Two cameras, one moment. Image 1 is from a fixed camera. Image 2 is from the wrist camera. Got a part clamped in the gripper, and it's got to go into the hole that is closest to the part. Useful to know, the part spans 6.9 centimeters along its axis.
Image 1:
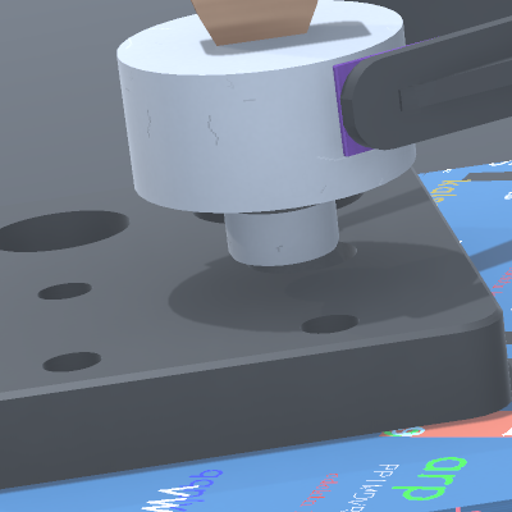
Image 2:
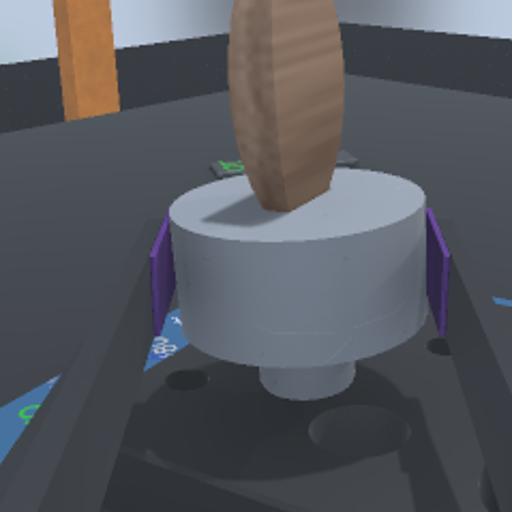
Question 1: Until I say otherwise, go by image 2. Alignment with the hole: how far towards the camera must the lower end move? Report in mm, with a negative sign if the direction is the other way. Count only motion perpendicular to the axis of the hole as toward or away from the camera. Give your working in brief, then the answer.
Image 2: lower end at x=307, y=378, hole at x=359, y=430
Image 1: lower end at x=284, y=248, hole at x=302, y=256
Let g be the gap along the axis, d the offset away from image 2's camera, and s the offset to the right in image 2
s ≈ -8.5 mm
In image 2 it looks 8.5 mm out along the axis: 0.86 g + 0.51 d + 0.02 s = 8.5
In image 1 it looks -2.4 mm across the axis (right is positive): -0.83 d - 0.56 s = -2.4
Solving: g = 5.0 mm, d = 8.6 mm
Answer: 8.6
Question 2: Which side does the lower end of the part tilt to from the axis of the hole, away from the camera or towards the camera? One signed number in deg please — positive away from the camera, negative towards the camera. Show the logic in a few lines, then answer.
If it were straight, the part would be seen about 62° from end-on
It's seen about 63° from end-on
Its top leans 63 - 62 = 1° away from the camera, so its lower end points towards the camera
Answer: -1
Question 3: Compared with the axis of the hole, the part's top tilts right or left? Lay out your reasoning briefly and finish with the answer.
Lower end at x=307, y=378
50 mm back along its center line: x=289, y=83
If it were straight, that would be at x=301, y=84
The difference has a component of 12.4 px left
At about 6.58 px/mm, that's 12.4 / 6.58 = 1.9 mm
Its top leans asin(1.9 / 50) = 2° that way, so its lower end points right
Answer: left
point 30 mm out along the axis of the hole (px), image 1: x=277, y=59
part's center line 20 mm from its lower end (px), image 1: x=268, y=115
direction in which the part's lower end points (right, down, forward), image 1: [0.11, 0.93, 0.34]
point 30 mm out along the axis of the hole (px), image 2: x=359, y=257
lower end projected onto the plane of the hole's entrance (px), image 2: x=308, y=404
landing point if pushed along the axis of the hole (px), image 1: x=288, y=280
